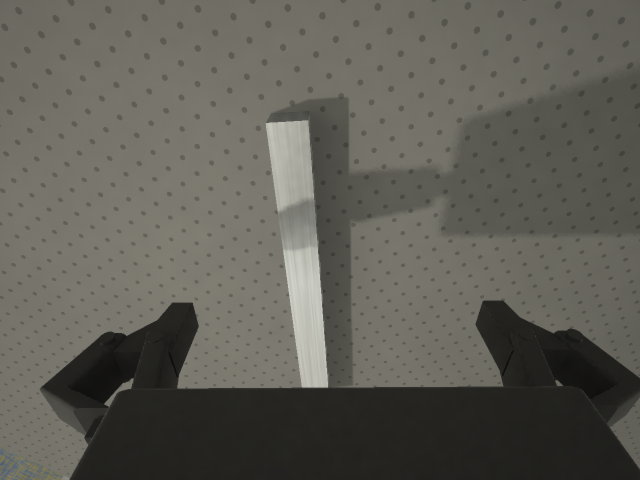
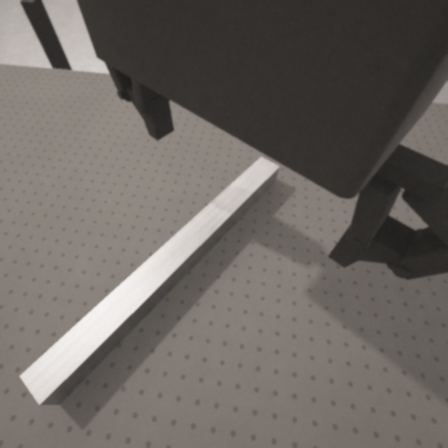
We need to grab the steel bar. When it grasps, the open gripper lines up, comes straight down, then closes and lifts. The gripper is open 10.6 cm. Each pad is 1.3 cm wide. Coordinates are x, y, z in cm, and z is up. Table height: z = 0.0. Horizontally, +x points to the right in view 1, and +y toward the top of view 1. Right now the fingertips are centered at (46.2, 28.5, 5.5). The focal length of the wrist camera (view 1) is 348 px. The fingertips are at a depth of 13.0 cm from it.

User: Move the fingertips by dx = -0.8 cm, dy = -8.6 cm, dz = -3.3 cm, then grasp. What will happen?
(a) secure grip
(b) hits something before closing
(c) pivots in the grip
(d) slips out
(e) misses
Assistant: e

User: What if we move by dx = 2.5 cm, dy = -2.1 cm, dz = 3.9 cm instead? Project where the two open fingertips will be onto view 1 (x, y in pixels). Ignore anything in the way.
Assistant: (251, 454) and (592, 452)

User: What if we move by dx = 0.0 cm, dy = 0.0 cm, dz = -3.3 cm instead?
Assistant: (217, 263) and (450, 261)
